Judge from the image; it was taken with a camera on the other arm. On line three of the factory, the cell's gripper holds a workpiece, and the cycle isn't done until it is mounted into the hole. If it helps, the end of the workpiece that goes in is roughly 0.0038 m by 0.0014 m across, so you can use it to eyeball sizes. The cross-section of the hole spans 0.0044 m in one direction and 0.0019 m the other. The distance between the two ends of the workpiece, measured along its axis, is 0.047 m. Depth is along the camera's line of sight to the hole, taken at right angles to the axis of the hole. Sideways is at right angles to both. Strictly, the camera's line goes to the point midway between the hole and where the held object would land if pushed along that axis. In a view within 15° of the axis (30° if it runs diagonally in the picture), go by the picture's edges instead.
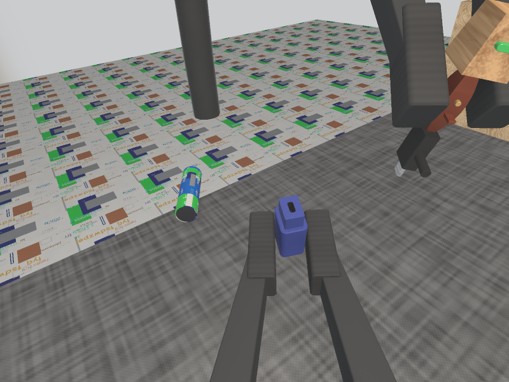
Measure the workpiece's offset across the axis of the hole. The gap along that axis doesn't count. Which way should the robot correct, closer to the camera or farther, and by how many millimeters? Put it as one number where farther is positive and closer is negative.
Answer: -15.6 mm
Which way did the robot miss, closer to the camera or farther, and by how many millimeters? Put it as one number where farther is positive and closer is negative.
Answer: +15.6 mm
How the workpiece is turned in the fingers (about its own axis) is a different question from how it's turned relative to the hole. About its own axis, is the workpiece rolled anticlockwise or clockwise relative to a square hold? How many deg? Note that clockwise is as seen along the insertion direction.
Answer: Anticlockwise, 0.4 deg
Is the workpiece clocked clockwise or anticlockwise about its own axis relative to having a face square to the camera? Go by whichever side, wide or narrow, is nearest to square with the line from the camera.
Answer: Anticlockwise
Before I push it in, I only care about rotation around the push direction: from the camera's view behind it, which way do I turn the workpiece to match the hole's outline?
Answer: Counterclockwise
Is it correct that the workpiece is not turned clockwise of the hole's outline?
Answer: No
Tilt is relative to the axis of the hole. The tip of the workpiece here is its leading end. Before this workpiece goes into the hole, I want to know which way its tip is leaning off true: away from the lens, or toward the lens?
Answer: Toward the lens
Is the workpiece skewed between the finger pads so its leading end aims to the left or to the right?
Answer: Left
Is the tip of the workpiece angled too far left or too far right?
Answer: Too far left
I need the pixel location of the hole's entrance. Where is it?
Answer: (291, 207)
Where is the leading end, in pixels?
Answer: (397, 172)
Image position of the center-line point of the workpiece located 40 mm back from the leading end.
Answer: (488, 45)
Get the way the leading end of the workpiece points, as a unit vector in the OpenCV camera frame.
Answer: [-0.16, 0.65, 0.74]
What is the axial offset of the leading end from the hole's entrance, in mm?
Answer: 11.4 mm
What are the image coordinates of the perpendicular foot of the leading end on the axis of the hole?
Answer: (292, 185)
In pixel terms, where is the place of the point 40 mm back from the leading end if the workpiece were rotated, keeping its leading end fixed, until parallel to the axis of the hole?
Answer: (453, 46)
